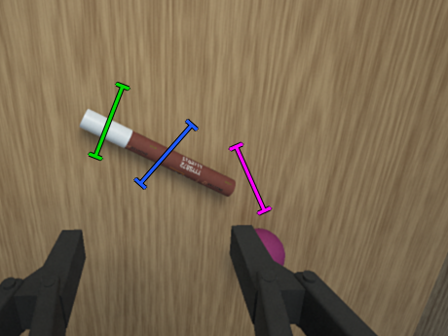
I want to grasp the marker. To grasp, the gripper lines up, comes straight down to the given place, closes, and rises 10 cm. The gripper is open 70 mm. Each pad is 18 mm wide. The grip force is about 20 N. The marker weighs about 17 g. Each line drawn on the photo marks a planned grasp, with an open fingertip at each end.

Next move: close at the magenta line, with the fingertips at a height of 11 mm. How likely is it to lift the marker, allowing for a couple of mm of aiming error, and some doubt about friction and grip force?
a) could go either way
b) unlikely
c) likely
b
